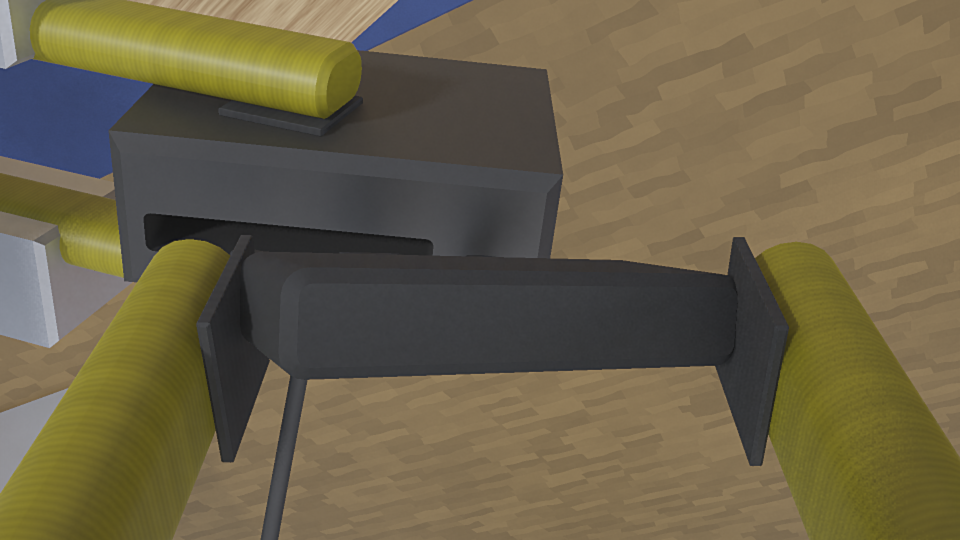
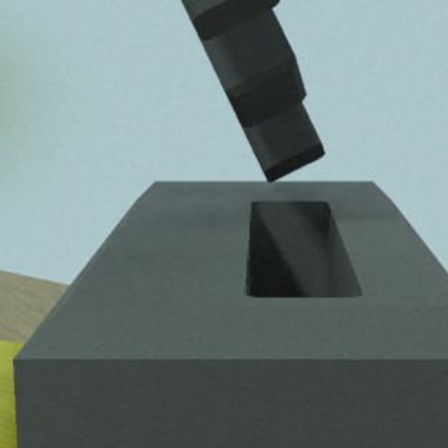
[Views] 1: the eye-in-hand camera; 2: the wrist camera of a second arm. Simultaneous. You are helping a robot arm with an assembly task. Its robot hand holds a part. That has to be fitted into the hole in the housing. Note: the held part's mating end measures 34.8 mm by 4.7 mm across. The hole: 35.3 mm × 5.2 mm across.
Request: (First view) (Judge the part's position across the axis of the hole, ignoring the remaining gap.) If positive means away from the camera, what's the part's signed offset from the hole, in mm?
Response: -4 mm
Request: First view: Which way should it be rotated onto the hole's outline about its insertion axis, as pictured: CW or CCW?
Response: CCW
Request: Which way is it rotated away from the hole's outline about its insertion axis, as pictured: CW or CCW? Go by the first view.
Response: CW
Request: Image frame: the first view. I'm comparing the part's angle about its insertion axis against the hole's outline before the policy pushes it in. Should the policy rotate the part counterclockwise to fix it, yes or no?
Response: Yes.
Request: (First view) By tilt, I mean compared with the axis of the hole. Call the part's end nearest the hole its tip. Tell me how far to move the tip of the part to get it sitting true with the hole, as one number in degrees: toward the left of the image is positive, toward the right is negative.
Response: -16°
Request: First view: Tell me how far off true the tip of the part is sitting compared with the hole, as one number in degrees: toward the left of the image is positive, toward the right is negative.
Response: 16°
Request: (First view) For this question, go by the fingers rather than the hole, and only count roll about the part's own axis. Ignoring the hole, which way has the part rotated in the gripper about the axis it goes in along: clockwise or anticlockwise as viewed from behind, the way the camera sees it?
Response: clockwise
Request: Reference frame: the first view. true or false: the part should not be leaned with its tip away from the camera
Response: true
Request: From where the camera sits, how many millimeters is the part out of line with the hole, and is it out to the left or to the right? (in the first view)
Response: 10 mm, to the right
